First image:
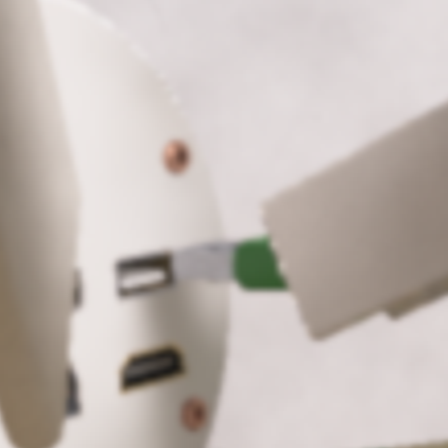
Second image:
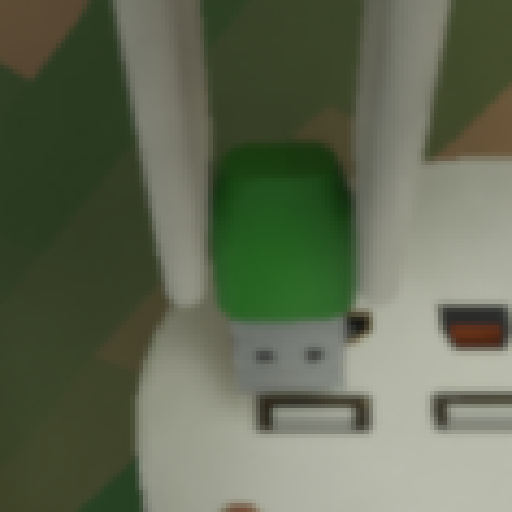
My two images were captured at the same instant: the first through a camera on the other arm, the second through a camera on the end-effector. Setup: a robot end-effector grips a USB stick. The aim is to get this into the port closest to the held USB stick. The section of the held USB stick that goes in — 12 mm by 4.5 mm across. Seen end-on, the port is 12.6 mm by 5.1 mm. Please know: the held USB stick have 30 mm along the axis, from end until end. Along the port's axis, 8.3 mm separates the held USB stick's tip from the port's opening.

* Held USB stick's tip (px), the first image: (196, 259)
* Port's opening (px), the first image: (146, 274)
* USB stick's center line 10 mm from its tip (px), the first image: (249, 260)
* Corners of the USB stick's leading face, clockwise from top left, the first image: (171, 249), (219, 239), (221, 268), (173, 279)
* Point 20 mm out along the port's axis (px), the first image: (246, 279)
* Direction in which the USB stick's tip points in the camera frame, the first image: [-0.83, -0.03, 0.56]
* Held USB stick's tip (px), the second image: (292, 377)
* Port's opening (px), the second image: (313, 412)
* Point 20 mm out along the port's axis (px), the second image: (316, 286)
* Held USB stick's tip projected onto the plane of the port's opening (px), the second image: (291, 427)
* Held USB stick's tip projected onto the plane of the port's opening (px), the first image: (156, 257)
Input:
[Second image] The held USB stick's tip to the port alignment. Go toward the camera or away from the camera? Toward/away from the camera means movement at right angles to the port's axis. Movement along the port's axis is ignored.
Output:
Away
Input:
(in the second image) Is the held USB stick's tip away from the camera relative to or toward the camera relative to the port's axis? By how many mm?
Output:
2.3 mm toward
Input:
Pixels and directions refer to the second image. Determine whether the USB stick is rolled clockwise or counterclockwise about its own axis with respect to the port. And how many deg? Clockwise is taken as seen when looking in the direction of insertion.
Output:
0 deg
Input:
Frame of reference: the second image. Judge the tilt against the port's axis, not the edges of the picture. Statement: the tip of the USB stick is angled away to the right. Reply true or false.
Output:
true
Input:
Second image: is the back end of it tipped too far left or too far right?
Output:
left
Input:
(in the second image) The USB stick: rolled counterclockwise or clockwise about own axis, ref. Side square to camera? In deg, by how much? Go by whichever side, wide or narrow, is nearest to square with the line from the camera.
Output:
2 deg clockwise
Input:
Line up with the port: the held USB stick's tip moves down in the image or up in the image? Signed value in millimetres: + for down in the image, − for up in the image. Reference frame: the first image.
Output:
2.7
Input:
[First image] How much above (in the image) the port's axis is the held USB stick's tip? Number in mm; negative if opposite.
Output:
2.7
